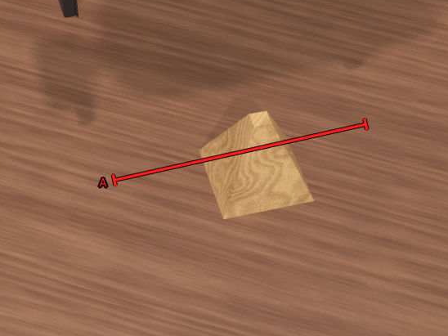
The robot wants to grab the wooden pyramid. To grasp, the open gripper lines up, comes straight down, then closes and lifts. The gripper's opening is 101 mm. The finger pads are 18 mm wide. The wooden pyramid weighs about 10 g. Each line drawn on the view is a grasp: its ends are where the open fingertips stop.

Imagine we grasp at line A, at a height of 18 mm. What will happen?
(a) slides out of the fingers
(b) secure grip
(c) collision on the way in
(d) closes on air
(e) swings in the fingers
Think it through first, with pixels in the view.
Open fingertips: (114, 180) and (365, 124)
Way in: clear.
The fingers overlap it by 14 mm from their tips.
Width at the pads: 19 mm
Once gripped, the pads press on it about 25° from head-on.
Weight: about 10 g
Center of mass: (256, 158), 1 mm horizontally from the middle of where it's gripped
The pads can hold that.
Answer: b
